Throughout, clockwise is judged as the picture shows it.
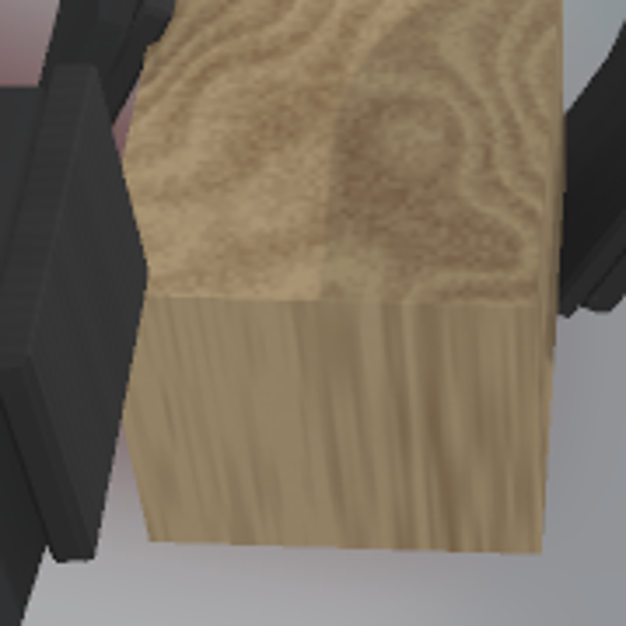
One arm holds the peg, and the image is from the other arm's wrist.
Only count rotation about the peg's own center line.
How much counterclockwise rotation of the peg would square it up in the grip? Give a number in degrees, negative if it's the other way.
-27

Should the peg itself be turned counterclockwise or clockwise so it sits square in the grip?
clockwise
